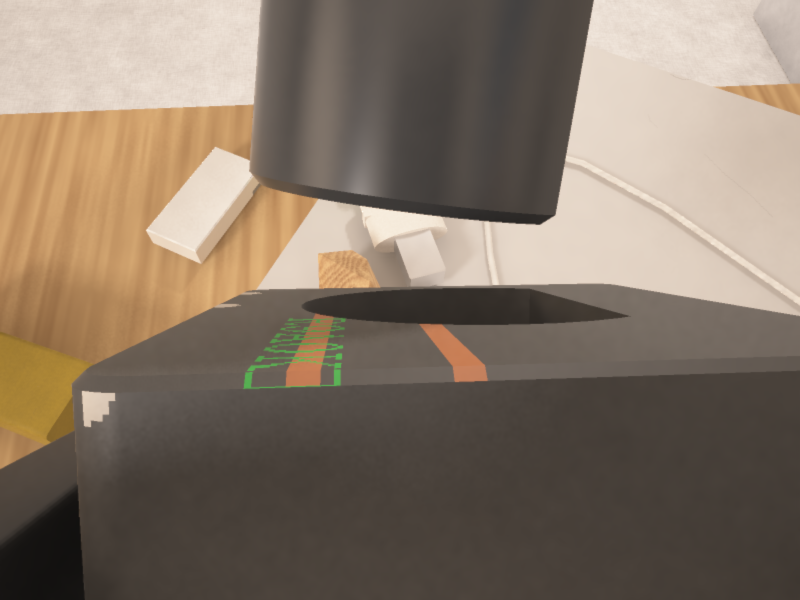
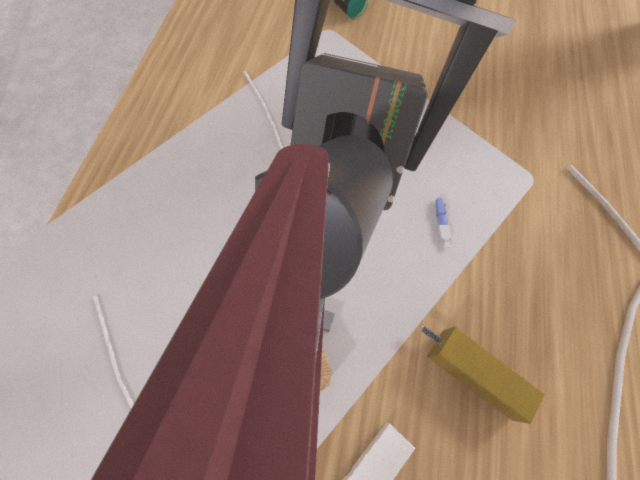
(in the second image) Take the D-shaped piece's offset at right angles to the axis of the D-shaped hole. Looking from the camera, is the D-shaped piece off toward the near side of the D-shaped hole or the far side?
Far side
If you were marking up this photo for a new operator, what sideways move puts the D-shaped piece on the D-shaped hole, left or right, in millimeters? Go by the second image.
Left, 7.2 mm
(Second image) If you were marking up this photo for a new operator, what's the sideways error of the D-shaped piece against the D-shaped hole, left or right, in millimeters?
Right, 7.2 mm
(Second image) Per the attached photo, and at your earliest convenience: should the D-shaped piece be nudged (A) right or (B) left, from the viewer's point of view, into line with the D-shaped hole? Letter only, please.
B
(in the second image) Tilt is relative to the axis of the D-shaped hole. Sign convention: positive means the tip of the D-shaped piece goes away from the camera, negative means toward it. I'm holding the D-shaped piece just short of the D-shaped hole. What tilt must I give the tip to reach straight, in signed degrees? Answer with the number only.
-7
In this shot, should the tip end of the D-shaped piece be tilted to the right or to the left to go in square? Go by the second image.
It should be tilted to the left.
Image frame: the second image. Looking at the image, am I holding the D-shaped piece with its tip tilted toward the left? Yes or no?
No
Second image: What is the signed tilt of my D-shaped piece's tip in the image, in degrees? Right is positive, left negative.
8°
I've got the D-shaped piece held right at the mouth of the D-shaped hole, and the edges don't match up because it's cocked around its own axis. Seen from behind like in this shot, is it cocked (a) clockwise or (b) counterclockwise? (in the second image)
b
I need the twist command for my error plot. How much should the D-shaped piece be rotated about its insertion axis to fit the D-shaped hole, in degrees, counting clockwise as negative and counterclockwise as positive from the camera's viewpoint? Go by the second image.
-8°
